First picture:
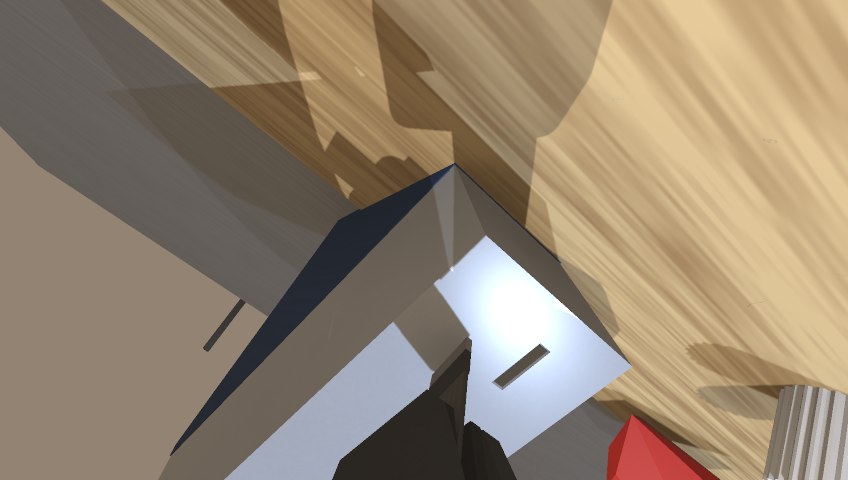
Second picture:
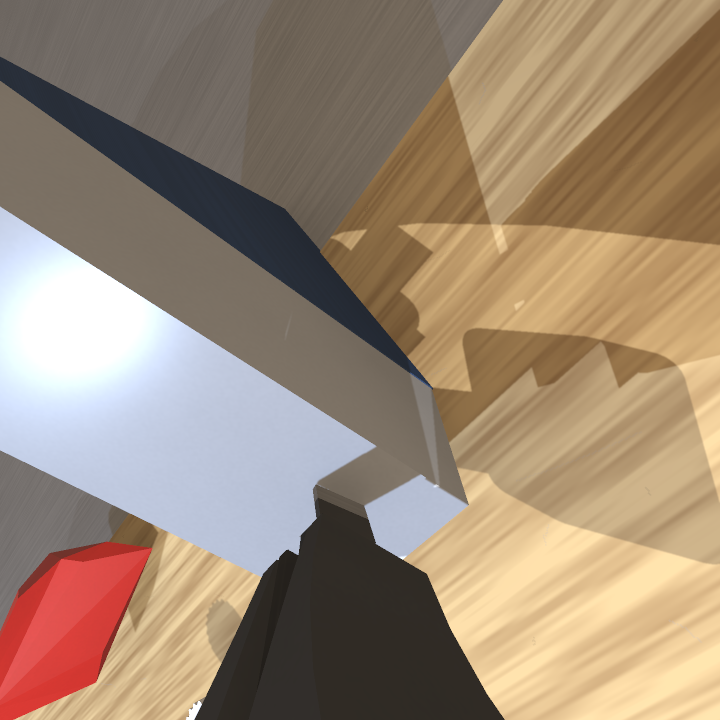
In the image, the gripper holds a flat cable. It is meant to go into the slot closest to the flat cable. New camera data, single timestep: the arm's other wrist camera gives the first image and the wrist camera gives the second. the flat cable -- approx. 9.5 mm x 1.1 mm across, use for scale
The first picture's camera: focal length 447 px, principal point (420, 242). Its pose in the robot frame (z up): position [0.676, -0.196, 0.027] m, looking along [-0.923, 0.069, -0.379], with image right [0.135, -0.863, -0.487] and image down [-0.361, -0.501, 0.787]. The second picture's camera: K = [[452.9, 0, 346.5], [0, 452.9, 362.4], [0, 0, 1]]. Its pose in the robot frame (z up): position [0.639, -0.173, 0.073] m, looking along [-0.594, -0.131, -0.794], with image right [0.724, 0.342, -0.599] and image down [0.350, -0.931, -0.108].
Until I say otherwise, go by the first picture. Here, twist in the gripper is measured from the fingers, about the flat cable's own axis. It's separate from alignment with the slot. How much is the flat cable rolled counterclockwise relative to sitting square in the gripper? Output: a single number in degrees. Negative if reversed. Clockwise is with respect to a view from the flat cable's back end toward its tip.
+6.8
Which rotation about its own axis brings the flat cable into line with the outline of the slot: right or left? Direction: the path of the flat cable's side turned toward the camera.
right
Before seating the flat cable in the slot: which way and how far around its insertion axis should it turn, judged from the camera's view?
clockwise 6.7°
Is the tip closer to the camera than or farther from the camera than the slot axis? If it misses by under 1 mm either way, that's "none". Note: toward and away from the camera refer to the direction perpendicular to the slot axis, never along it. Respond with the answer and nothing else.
closer
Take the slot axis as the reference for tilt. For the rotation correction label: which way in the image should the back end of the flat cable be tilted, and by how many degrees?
Right, 8.2°
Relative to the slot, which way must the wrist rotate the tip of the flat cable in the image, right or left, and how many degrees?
Left, 8.2 degrees
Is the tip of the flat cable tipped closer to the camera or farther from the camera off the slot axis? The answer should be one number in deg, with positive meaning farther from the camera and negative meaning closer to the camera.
+12.1
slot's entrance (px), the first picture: (520, 367)
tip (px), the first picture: (451, 357)
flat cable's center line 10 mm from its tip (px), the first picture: (446, 392)
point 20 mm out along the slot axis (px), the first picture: (558, 469)
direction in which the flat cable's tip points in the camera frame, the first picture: [0.15, -0.27, 0.95]
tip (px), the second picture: (338, 497)
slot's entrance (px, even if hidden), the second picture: (328, 545)
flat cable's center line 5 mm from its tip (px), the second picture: (342, 514)
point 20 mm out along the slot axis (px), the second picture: (323, 659)
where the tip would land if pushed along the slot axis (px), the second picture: (338, 494)
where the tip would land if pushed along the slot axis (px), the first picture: (451, 355)
